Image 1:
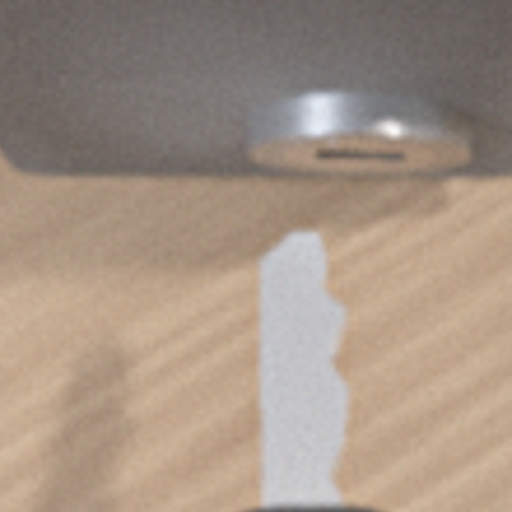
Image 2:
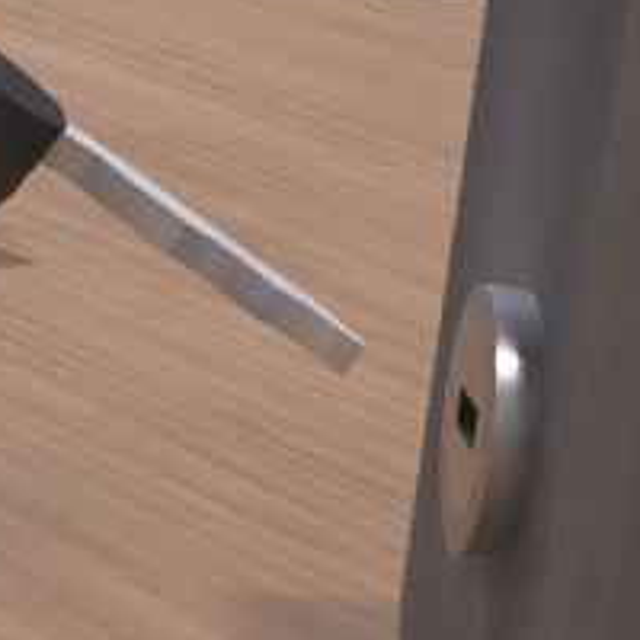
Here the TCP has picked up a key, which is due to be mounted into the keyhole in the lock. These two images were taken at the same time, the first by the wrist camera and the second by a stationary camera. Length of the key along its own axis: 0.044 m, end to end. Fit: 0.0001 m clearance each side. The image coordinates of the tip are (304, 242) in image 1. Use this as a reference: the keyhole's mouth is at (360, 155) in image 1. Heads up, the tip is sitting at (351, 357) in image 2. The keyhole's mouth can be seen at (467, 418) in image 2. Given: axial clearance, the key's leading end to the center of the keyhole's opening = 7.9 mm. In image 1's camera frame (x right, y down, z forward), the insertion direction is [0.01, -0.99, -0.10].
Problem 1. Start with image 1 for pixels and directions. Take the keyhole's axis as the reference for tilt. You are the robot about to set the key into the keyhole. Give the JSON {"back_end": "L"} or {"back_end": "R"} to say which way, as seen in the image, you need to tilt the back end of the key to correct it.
{"back_end": "L"}

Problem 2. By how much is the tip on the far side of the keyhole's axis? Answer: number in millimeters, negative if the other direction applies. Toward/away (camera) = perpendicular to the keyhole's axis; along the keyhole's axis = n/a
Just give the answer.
-2.4

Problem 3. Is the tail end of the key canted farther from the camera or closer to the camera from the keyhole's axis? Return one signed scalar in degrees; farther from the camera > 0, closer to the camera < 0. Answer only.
-30

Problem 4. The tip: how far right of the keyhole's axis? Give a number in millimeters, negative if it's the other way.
-4.5

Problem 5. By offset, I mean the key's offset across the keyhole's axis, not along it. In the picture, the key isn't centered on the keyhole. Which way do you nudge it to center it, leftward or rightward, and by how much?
Rightward, 4.5 mm
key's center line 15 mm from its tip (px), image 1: (307, 392)
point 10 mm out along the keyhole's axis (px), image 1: (358, 272)
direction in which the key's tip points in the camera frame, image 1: [-0.03, -0.91, 0.41]
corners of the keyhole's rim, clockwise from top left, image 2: (462, 384), (479, 412), (473, 453), (456, 424)
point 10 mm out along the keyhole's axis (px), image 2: (324, 404)
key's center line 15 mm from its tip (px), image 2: (181, 234)
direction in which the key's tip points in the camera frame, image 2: [0.77, 0.60, 0.23]
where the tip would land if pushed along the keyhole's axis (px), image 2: (461, 368)
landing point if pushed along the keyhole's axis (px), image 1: (305, 149)
